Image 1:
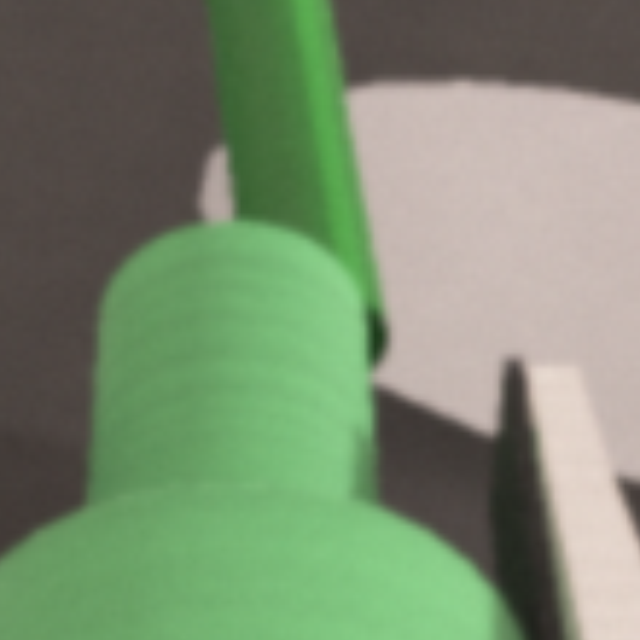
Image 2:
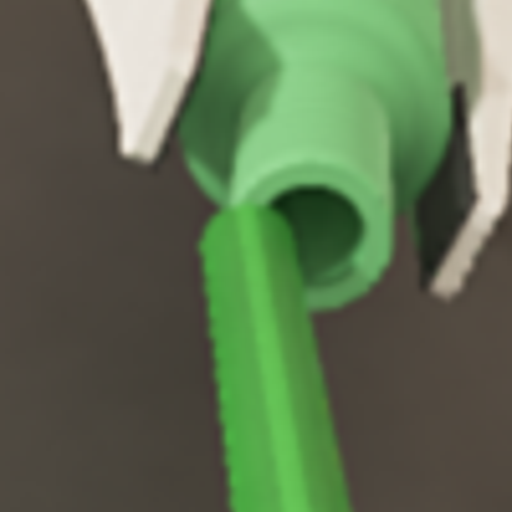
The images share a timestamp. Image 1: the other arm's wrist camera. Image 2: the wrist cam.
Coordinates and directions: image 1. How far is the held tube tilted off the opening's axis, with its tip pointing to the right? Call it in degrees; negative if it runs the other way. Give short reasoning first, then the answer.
Tip at x=320, y=344
30 mm back along its center line: x=282, y=103
If it were straight, that would be at x=309, y=124
The difference has a component of 26.5 px to the left
At about 11.63 px/mm, that's 26.5 / 11.63 = 2.3 mm
Its rear end leans asin(2.3 / 30) = 4° that way, so its tip points to the right
Answer: 4

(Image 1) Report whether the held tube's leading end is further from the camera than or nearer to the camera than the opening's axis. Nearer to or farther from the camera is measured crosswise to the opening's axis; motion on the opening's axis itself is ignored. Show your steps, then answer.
Image 1: tip at x=320, y=344, opening at x=232, y=325
Image 2: tip at x=248, y=246, opening at x=311, y=237
Let g be the gap along the axis, d the offset away from image 1's camera, and s the offset to the right in image 1
s ≈ 6.5 mm
In image 1 it looks -1.5 mm out along the axis: 0.63 g - 0.78 d + 0.02 s = -1.5
In image 2 it looks 1.2 mm out along the axis: 0.42 g + 0.82 d - 0.39 s = 1.2
Solving: g = 1.9 mm, d = 3.6 mm
Answer: further

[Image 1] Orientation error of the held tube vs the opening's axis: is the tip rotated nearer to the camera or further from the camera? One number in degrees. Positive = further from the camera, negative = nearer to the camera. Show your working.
Tip at x=320, y=344
30 mm back along its center line: x=282, y=103
If it were straight, that would be at x=309, y=124
The difference has a component of 22.4 px nearer to the camera
At about 9.77 px/mm, that's 22.4 / 9.77 = 2.3 mm
Its rear end leans asin(2.3 / 30) = 4° that way, so its tip points further from the camera
Answer: 4
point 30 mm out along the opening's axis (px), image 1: x=232, y=102
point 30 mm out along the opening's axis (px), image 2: x=308, y=357
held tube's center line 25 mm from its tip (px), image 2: x=263, y=338
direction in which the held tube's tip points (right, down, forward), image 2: [-0.11, -0.60, 0.80]
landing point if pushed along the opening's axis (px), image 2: x=248, y=239
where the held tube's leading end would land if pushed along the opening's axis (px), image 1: x=320, y=360

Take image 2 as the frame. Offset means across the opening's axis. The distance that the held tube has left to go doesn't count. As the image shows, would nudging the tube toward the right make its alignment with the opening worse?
No

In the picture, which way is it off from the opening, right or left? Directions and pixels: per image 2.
left
